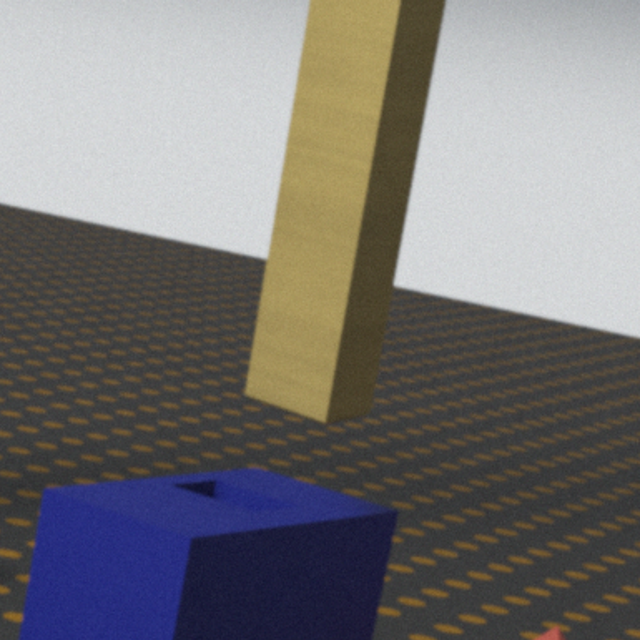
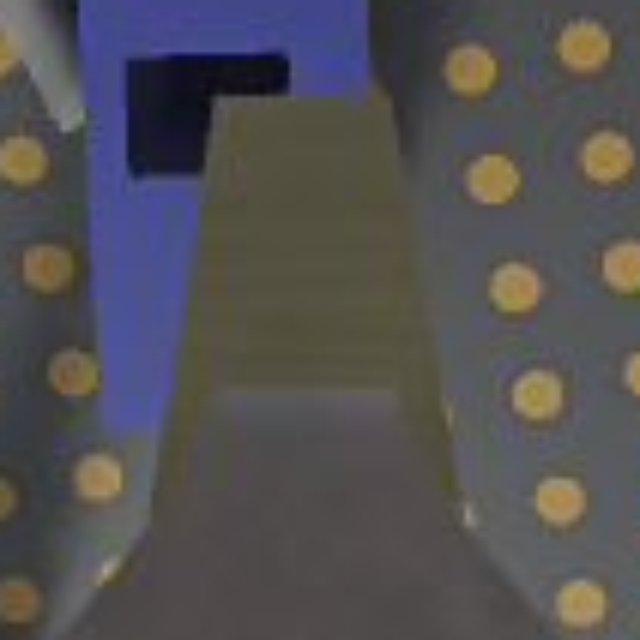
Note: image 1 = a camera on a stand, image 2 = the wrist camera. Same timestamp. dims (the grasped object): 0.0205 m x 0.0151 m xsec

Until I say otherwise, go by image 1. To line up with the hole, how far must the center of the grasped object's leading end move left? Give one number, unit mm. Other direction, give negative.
11.1

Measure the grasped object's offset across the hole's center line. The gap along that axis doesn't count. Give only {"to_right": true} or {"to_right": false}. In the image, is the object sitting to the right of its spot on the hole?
{"to_right": true}

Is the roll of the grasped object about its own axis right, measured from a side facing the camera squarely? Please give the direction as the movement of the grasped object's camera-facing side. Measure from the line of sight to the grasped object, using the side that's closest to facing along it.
no

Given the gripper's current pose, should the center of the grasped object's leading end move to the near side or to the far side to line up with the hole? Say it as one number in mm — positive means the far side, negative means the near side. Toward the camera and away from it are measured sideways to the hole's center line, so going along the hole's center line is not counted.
7.8

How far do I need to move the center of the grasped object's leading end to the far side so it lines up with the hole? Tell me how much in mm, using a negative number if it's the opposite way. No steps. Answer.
7.8

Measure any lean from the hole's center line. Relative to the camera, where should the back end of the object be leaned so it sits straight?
Away from the camera

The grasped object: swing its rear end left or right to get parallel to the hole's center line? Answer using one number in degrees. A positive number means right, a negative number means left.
1.0
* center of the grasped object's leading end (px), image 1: (306, 407)
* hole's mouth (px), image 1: (234, 495)
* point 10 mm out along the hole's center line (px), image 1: (243, 449)
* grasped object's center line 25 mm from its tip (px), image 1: (327, 288)
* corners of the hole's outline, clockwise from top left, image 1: (170, 484), (216, 480), (299, 506), (254, 511)
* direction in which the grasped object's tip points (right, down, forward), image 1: [-0.10, 0.93, 0.36]
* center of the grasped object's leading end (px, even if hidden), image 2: (303, 152)
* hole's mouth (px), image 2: (207, 115)
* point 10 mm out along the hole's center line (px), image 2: (200, 131)
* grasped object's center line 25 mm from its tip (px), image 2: (303, 226)
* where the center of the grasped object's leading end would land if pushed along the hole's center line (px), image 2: (310, 115)
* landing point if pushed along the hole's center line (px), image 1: (286, 512)
